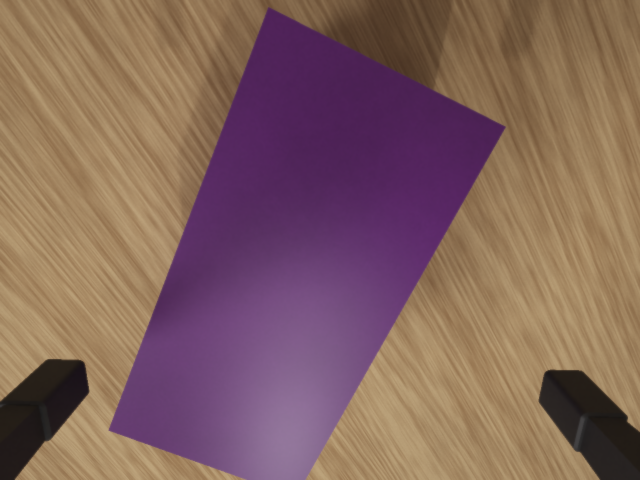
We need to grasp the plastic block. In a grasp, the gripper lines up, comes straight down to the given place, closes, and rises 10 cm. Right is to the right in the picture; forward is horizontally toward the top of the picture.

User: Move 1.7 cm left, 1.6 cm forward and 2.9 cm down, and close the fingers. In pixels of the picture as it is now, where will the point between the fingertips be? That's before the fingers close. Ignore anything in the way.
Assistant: [258, 272]

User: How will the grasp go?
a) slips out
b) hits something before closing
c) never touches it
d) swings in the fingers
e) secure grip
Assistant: e

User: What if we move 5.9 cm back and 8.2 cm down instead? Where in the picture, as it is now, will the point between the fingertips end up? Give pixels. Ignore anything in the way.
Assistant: [317, 382]

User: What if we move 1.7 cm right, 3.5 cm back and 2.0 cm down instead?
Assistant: [372, 440]

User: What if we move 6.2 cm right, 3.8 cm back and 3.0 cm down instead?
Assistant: [506, 425]
